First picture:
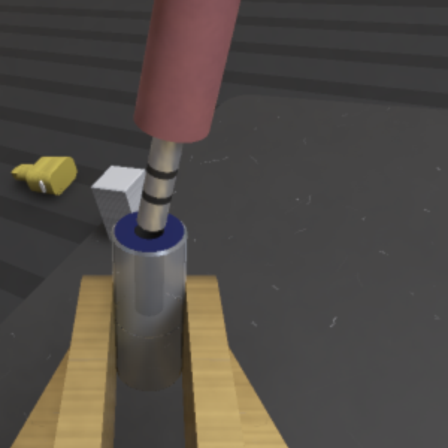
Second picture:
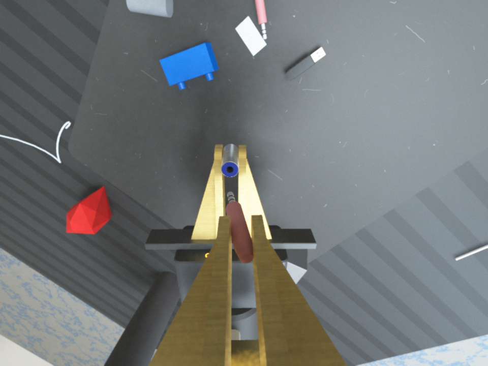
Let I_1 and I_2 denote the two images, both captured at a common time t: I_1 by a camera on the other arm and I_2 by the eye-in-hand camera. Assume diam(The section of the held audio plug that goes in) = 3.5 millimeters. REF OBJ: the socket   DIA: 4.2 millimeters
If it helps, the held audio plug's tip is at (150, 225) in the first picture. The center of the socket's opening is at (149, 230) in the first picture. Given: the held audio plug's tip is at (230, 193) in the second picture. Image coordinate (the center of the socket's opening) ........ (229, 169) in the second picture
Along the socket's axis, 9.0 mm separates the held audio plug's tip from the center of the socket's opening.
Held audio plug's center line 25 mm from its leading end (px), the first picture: (191, 29)
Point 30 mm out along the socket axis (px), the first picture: (149, 24)
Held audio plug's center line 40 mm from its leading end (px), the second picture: (242, 242)
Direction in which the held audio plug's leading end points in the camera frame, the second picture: [-0.19, -0.50, 0.84]
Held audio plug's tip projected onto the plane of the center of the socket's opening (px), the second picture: (230, 185)
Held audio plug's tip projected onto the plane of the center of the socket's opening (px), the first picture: (150, 282)
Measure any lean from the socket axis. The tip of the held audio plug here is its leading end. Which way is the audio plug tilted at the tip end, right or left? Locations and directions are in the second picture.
Left
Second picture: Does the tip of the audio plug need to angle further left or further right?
Further right
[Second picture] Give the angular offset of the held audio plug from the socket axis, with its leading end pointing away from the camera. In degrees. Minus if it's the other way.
1
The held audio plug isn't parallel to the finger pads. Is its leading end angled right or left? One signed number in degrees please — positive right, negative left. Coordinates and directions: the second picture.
-9
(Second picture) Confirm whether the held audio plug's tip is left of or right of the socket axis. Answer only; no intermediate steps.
Right
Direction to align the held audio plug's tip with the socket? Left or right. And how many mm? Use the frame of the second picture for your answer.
Left, 0.8 mm
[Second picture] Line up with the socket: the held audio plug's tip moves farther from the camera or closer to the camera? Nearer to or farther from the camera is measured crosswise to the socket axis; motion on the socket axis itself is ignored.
Closer
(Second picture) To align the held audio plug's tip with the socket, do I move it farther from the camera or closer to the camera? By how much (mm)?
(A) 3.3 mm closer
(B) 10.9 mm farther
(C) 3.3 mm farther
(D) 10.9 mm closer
D
